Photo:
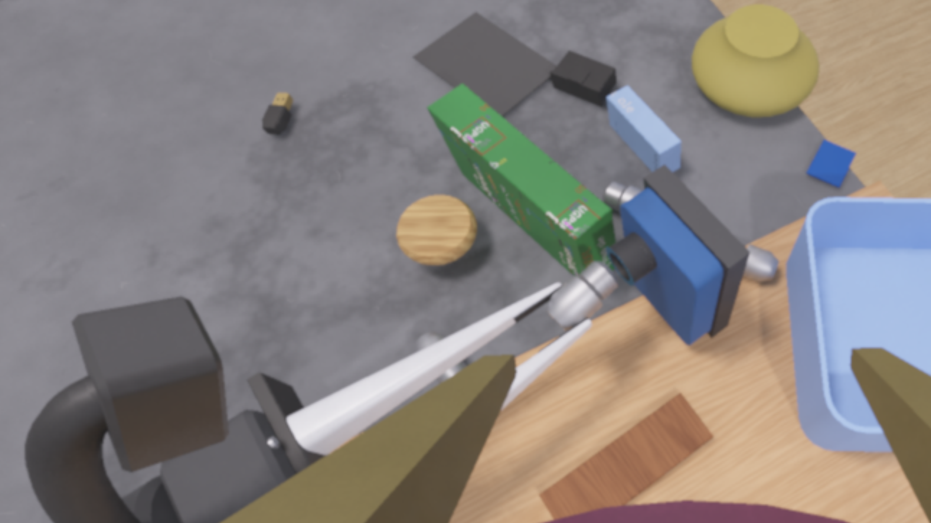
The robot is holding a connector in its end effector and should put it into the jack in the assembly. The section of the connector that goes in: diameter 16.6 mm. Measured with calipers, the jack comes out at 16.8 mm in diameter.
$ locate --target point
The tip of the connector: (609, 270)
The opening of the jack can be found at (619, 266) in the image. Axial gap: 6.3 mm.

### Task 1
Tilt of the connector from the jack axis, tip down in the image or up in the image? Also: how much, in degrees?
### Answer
Up, 9 degrees
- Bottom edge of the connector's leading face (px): (617, 279)
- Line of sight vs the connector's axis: 81 degrees
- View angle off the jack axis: 77 degrees
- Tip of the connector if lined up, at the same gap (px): (609, 273)
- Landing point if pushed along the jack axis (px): (619, 263)
